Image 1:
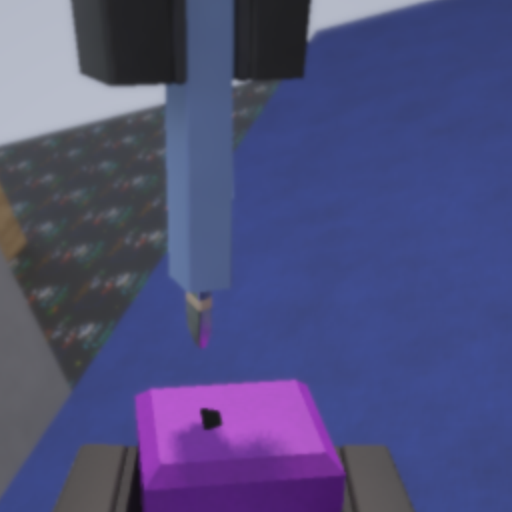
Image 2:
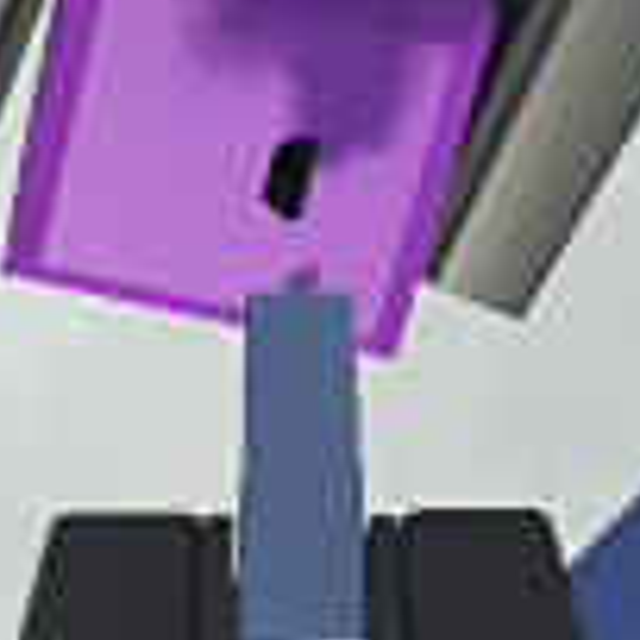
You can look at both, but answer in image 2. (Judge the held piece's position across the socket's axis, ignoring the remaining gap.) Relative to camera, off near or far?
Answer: Far
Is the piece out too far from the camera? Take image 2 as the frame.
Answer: Yes
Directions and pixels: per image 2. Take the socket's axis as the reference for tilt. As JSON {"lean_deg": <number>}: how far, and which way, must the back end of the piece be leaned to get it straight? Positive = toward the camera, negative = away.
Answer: {"lean_deg": 3.4}
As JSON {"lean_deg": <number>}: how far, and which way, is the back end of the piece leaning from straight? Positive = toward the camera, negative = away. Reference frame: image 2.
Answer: {"lean_deg": -3.4}
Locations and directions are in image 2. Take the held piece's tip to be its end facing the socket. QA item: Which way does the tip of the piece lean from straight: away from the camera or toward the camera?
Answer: The tip leans 3.4° toward the camera.
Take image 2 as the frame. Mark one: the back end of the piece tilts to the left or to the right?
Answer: left
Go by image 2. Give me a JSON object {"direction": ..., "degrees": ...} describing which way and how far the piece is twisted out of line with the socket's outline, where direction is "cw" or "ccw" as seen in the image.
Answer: {"direction": "ccw", "degrees": 13.7}
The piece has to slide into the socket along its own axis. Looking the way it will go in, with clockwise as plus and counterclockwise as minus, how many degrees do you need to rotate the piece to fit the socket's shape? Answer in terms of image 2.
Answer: +13.7°
